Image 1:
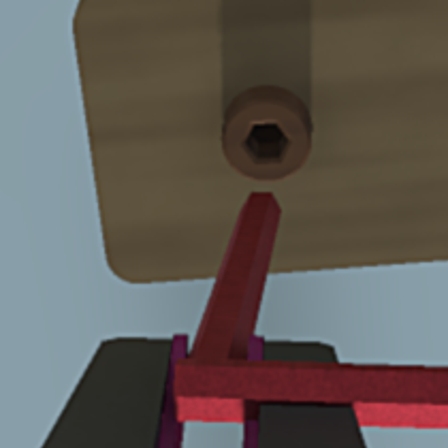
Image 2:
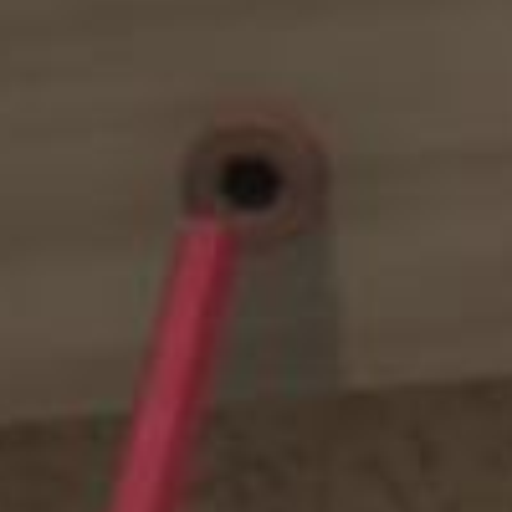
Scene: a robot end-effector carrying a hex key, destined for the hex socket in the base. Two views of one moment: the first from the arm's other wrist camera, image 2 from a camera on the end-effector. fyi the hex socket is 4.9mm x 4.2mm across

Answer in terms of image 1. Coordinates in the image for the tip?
x=261, y=208
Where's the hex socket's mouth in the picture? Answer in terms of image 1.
x=266, y=142
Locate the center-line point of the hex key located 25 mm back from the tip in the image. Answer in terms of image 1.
x=249, y=248
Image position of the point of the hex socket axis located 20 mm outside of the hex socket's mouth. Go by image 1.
x=261, y=218
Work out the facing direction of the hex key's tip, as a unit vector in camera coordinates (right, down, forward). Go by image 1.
[0.02, -0.19, 0.98]
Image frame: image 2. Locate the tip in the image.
x=209, y=243
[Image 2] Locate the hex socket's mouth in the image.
x=249, y=186
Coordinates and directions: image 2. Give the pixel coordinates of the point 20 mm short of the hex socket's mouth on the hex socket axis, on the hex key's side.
x=201, y=255
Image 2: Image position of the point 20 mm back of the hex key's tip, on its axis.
x=168, y=407
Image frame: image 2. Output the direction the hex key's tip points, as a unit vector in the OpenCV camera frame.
[-0.08, -0.59, 0.81]
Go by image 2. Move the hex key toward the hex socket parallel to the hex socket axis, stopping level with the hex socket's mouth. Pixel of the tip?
x=250, y=184
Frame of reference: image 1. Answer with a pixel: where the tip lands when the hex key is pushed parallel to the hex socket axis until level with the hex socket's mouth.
x=265, y=143
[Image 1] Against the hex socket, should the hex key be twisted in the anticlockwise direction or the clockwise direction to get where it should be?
anticlockwise
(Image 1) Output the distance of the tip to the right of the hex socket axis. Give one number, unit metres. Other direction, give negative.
-0.0001
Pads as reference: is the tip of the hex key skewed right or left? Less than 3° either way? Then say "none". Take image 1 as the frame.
none
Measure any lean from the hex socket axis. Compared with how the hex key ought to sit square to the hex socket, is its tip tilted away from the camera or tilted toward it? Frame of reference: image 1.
Away from the camera
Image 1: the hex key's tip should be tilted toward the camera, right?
yes
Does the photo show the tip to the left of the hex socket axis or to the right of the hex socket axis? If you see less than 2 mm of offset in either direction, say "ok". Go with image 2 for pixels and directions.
ok
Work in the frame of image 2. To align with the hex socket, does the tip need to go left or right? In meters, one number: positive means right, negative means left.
-0.0001
